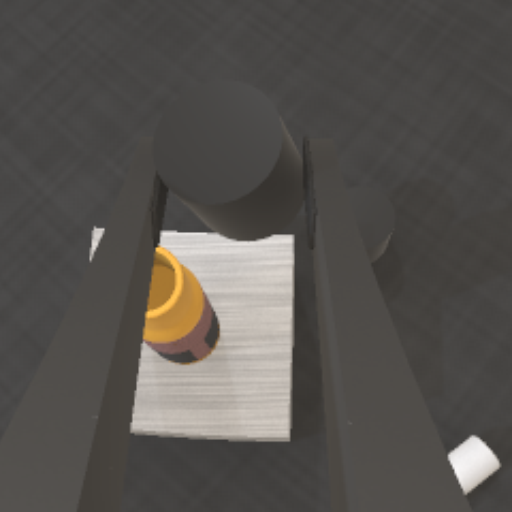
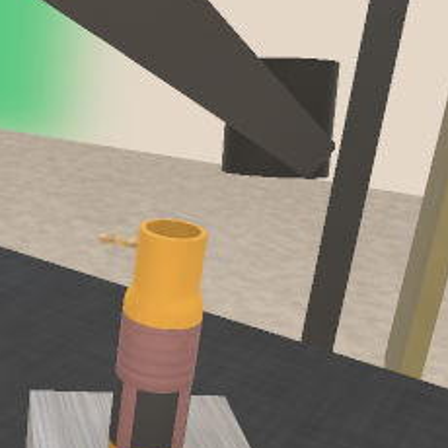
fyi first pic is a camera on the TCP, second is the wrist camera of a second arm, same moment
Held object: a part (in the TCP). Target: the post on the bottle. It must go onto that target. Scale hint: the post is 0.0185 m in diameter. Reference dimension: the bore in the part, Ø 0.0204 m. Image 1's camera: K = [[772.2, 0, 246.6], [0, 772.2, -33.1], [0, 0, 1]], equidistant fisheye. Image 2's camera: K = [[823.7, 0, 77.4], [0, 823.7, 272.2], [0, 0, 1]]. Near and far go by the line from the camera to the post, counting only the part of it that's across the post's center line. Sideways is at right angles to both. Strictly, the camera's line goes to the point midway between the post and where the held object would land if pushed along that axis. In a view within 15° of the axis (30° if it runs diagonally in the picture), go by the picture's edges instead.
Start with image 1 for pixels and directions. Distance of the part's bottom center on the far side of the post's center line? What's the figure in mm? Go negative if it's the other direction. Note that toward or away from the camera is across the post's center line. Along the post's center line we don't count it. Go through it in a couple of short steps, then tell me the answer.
Image 1: bottom at [250, 185], post at [143, 280]
Image 2: bottom at [274, 174], post at [173, 229]
Let g be the gap along the axis, d the offset away from image 1's camera, and s the offset to the right in image 1
s ≈ 29.7 mm
In image 1 it looks 2.0 mm out along the axis: 0.3 g + 0.92 d - 0.26 s = 2.0
In image 2 it looks 15.6 mm out along the axis: 0.95 g + 0.19 d - 0.23 s = 15.6
Solving: g = 23.0 mm, d = 3.1 mm
Answer: +3.1
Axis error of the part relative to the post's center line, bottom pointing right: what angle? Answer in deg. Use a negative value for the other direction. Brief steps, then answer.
Bottom at [250, 185]
20 mm back along its center line: [224, 151]
If it were straight, that would be at [244, 148]
The difference has a component of 18.7 px left
At about 5.36 px/mm, that's 18.7 / 5.36 = 3.5 mm
Its top leans asin(3.5 / 20) = 10° that way, so its bottom points right
Answer: +10
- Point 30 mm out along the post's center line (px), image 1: [116, 244]
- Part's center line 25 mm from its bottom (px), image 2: [283, 63]
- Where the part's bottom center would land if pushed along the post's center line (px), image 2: [258, 265]
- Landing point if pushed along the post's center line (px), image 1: [255, 219]
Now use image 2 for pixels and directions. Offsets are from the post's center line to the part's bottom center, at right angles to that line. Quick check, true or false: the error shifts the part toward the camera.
True
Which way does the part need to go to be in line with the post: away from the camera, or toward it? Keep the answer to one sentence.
It needs to go away from the camera.
